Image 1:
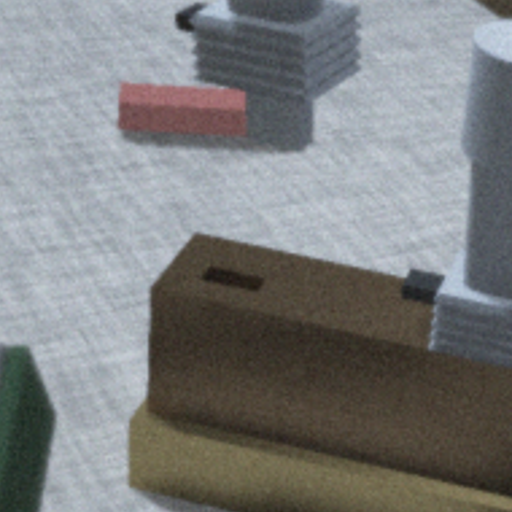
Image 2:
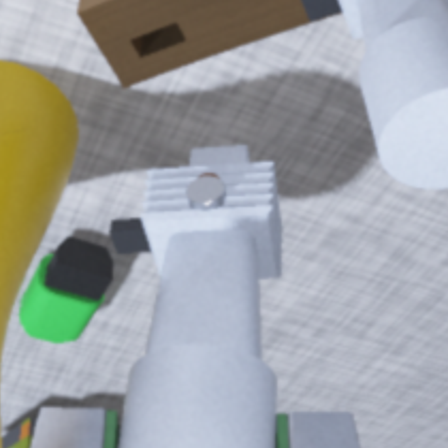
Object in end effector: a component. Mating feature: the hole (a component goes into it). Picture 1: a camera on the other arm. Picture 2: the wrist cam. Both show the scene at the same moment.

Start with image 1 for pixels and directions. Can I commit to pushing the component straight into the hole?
Not yet. Swing the component's back end 5° right, pivoting on its tip. Roll it 14° counterclockwise, as seen from its back end. Move the component 0.0059 m left and 0.0095 m to the far side. Then slide it straight in.
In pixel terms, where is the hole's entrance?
[233, 279]
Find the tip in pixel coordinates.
[280, 141]
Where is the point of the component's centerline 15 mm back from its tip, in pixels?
[277, 46]
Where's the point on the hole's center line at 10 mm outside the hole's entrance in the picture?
[236, 224]
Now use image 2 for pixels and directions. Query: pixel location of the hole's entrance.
[158, 40]
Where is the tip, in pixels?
[220, 155]
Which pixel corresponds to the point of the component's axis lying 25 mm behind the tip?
[211, 273]
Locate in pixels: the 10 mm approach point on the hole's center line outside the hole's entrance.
[157, 70]
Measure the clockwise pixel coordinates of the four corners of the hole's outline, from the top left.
[129, 39], [176, 21], [186, 40], [140, 58]
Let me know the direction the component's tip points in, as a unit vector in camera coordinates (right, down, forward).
[0.08, -0.83, 0.56]
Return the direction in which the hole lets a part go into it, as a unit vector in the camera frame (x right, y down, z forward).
[-0.01, -0.81, 0.59]
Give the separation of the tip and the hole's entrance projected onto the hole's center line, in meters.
0.0299
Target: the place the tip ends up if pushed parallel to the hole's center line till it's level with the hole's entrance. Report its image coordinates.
[215, 53]
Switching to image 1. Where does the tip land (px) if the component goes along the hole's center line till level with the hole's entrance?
[268, 312]
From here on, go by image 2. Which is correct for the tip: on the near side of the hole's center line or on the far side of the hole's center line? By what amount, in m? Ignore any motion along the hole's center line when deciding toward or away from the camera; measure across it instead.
0.0033 m to the far side
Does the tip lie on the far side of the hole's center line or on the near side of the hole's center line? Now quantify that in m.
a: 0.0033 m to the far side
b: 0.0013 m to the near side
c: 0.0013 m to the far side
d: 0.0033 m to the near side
a
